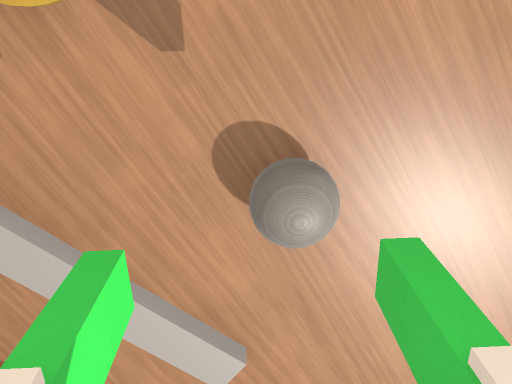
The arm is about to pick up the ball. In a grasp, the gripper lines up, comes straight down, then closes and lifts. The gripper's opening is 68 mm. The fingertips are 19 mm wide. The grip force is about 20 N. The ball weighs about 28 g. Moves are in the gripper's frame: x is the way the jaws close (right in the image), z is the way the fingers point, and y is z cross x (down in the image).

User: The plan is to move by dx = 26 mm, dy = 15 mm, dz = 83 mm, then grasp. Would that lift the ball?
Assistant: Yes
